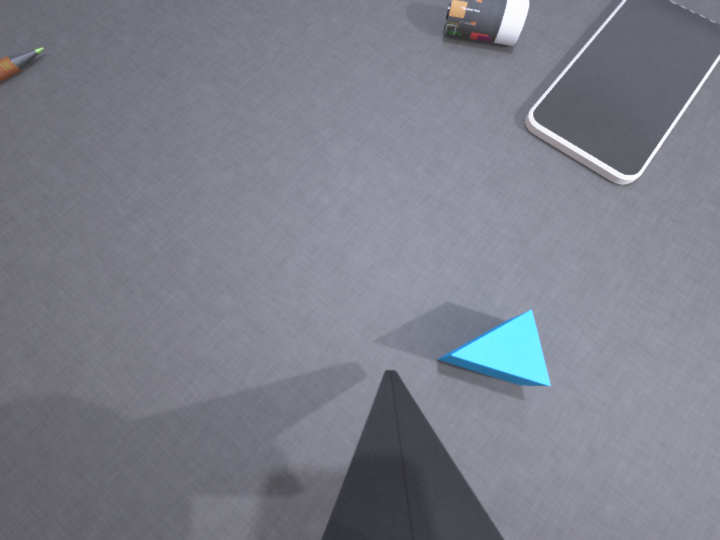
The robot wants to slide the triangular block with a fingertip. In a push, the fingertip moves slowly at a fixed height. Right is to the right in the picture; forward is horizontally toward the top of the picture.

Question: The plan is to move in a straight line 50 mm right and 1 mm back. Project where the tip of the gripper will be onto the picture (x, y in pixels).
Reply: [493, 378]

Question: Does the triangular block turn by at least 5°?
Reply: No.
